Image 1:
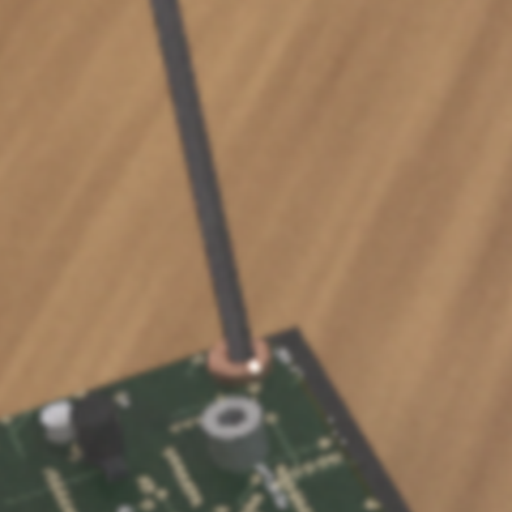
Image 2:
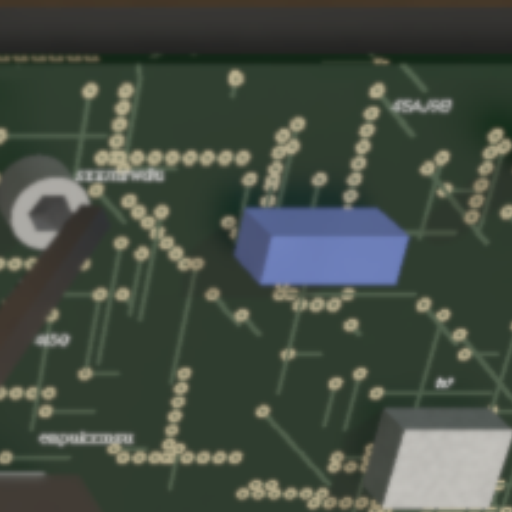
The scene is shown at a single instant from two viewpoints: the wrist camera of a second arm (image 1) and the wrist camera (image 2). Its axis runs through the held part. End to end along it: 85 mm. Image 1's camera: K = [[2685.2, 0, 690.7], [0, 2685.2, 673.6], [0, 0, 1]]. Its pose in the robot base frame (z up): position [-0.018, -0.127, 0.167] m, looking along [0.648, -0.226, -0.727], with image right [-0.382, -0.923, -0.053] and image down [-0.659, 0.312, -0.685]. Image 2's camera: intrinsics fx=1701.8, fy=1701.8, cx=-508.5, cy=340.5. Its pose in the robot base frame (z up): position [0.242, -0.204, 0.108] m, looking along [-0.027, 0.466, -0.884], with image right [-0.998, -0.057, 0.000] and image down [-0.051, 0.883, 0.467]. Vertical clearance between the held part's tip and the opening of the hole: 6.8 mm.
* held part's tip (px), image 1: (243, 362)
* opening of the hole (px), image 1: (231, 417)
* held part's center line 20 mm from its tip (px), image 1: (200, 164)
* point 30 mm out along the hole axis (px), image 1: (175, 178)
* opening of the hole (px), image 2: (50, 213)
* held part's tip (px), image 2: (89, 221)
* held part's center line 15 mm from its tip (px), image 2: (46, 281)
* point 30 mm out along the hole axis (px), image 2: (191, 409)
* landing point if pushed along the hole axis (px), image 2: (62, 185)
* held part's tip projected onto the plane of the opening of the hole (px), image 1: (254, 413)
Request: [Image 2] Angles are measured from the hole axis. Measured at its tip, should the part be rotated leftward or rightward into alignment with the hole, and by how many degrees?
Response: Leftward, 28.5°
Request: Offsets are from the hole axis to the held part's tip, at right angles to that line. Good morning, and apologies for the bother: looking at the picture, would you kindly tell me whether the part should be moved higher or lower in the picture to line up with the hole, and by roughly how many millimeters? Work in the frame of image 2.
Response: Lower, by 2.3 mm
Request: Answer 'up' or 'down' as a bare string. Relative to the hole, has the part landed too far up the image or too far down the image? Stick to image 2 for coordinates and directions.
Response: up
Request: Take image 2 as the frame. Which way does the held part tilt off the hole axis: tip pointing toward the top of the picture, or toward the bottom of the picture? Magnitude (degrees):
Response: 5.8° down
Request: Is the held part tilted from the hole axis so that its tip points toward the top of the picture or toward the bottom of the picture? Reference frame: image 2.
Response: down
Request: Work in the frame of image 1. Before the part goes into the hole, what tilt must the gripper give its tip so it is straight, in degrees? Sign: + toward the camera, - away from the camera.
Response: -29.2°
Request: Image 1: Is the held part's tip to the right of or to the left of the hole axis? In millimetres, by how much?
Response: 2.4 mm right
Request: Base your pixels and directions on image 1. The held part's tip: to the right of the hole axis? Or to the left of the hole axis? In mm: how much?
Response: 2.4 mm right
